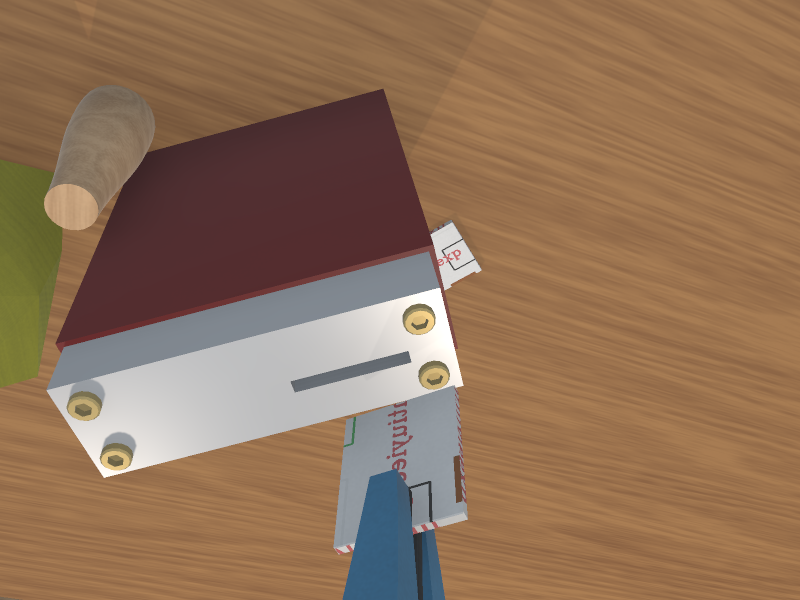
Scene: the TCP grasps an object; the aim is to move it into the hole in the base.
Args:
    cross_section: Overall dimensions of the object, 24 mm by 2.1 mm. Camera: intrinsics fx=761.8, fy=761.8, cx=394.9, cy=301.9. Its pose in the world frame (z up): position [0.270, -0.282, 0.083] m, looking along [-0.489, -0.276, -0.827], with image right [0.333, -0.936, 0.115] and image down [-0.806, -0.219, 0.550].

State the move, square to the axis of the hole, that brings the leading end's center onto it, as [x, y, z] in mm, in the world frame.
[1.3, 10.8, 0.0]
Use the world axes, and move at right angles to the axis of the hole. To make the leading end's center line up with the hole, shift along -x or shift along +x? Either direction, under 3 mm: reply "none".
none
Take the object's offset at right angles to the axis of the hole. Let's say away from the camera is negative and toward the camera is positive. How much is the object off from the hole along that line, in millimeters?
-5.8 mm
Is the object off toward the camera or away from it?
away
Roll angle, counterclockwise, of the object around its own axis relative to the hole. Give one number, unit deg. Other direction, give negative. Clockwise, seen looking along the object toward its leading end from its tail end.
+11
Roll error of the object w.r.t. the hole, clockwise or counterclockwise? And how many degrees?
Counterclockwise, 11°
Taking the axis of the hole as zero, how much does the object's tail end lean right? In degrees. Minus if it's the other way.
-8
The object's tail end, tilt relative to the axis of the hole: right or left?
Left
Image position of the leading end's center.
(401, 405)
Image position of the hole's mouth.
(351, 371)
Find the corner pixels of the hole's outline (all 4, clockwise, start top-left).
(290, 381), (408, 350), (411, 362), (294, 392)
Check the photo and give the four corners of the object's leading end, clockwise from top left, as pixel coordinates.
(346, 419), (454, 384), (458, 391), (350, 425)
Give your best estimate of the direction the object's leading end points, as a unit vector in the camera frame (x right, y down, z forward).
[0.02, -0.57, 0.82]
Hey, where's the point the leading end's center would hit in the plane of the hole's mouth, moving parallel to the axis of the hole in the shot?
(397, 386)
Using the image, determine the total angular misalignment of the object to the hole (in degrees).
8°
